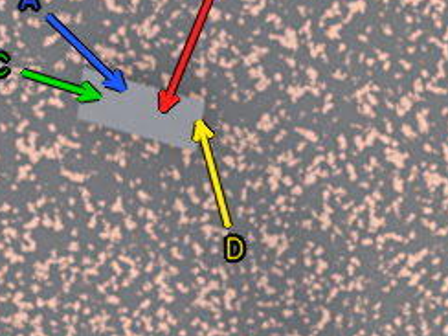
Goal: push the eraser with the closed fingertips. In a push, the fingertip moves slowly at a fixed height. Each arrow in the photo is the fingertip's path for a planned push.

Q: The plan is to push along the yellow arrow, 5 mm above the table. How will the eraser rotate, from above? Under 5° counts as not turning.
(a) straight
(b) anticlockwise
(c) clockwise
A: b

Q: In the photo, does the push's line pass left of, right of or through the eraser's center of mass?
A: Right of it

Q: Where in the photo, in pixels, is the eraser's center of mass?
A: (144, 111)

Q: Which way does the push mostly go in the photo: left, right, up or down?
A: up
